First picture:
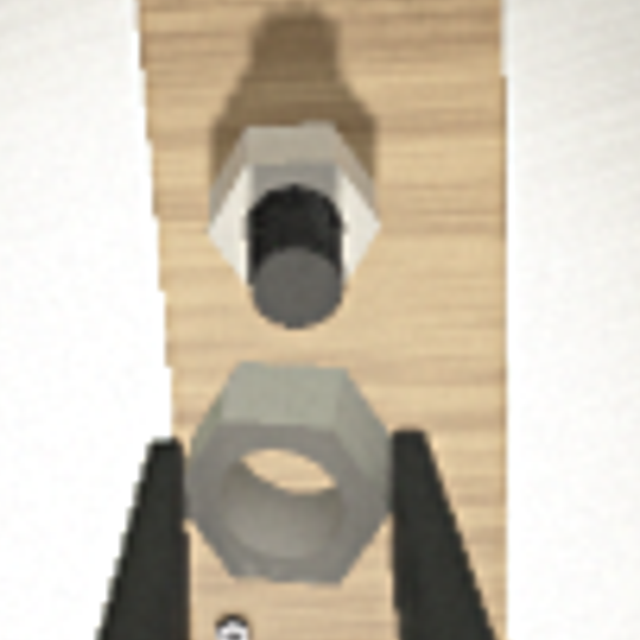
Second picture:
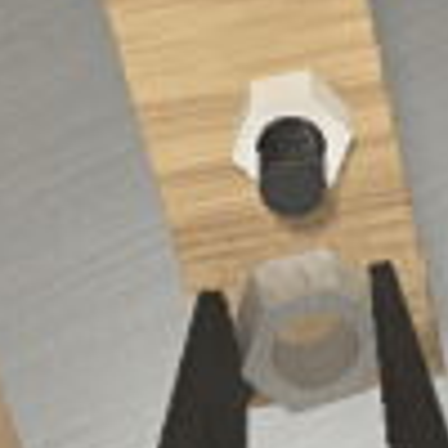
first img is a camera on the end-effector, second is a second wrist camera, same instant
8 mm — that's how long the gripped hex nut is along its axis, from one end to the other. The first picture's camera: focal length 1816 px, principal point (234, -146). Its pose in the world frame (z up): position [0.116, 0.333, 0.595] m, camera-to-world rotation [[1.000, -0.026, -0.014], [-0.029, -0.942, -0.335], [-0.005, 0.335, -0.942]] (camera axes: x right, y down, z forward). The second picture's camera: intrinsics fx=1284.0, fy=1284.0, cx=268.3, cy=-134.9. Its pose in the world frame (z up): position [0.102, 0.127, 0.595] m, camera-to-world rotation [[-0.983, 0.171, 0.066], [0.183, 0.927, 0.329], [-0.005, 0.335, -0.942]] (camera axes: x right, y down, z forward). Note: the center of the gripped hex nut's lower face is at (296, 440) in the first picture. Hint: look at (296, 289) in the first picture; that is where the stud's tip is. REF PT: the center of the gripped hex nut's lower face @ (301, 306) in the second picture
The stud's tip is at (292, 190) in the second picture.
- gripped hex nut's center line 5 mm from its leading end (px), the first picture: (287, 477)
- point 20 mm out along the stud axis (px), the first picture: (303, 414)
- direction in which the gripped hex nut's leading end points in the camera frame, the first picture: [0.19, -0.33, 0.92]
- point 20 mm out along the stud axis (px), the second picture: (294, 279)
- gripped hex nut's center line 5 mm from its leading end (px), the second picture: (309, 332)
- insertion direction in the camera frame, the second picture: [0.00, -0.34, 0.94]
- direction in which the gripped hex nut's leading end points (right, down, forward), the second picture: [-0.17, -0.30, 0.94]
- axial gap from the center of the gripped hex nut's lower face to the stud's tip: 25 mm
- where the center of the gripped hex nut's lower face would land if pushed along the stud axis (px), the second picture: (298, 193)
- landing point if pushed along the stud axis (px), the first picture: (289, 283)

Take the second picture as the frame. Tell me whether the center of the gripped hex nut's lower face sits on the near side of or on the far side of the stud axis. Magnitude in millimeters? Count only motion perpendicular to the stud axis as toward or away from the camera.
1 mm to the far side

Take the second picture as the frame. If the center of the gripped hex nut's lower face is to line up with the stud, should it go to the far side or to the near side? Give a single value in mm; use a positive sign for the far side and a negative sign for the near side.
-1
